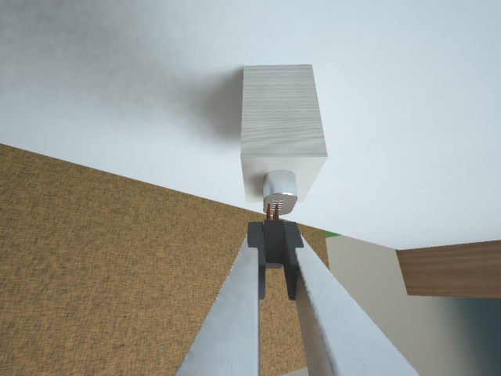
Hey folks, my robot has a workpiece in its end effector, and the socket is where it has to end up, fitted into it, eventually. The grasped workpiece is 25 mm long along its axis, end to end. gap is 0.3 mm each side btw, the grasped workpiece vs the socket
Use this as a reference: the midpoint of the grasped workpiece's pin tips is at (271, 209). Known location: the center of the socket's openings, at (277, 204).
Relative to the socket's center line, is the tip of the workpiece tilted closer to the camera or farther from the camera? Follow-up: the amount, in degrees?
Farther, 2°
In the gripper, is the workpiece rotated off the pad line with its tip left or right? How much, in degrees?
Right, 1°
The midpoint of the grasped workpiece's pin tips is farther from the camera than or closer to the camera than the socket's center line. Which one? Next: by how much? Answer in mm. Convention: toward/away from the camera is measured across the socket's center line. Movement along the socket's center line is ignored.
Closer, 19.5 mm
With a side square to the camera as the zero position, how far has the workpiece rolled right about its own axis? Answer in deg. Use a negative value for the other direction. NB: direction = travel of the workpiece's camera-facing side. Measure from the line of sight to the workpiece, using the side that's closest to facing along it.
4
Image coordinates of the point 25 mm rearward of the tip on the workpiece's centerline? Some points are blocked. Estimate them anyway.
(273, 265)
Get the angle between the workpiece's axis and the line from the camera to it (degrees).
69°
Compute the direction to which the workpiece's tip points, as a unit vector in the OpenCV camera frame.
[0.02, -0.89, 0.46]
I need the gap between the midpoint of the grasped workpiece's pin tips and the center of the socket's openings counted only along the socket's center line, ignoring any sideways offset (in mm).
9.6 mm
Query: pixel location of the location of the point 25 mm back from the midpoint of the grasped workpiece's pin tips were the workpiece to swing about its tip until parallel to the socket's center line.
(273, 266)
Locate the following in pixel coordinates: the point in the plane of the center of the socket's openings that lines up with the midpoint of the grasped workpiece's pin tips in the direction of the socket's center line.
(271, 191)
